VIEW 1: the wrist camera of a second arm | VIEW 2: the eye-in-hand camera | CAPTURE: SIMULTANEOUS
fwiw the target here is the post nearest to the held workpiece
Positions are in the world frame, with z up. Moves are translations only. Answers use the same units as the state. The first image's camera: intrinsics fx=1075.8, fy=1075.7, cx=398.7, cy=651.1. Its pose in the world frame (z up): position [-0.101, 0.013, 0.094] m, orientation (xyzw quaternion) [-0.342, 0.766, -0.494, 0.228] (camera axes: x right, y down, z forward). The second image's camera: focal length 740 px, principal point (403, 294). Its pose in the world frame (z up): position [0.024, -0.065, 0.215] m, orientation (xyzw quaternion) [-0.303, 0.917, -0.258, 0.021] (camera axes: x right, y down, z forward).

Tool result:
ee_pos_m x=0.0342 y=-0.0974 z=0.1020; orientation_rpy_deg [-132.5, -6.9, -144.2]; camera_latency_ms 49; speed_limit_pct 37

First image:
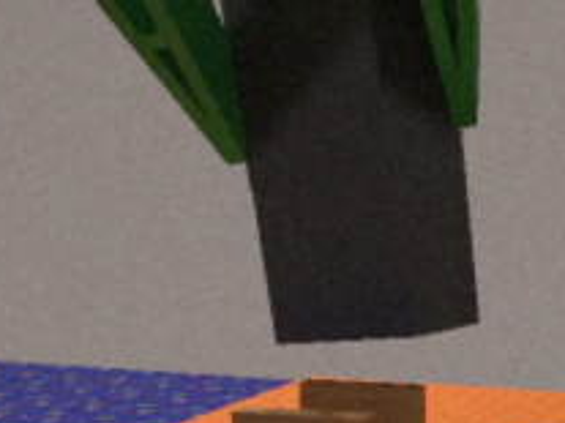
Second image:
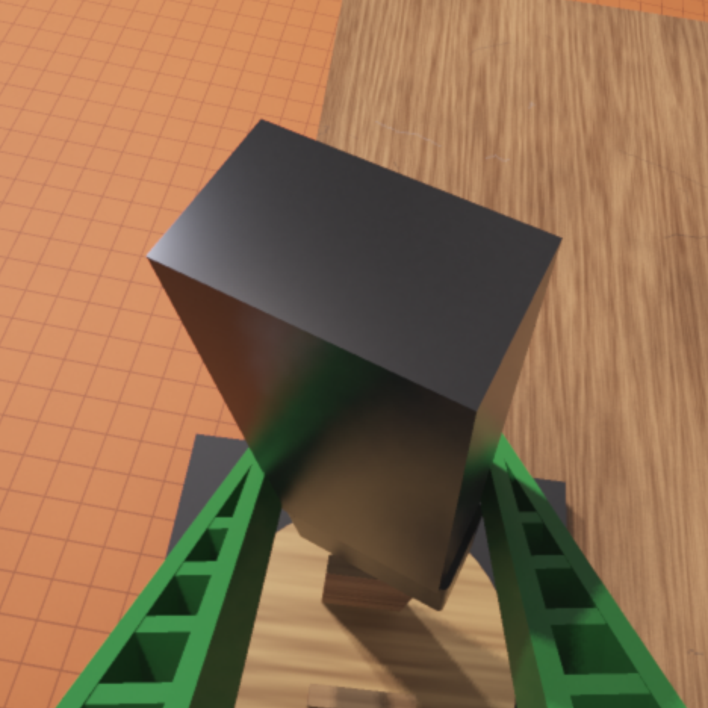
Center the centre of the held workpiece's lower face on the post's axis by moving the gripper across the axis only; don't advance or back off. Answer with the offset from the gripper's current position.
x=-0.0020 y=0.0045 z=0.0000
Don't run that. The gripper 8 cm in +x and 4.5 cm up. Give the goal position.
x=0.1142 y=-0.0974 z=0.1470
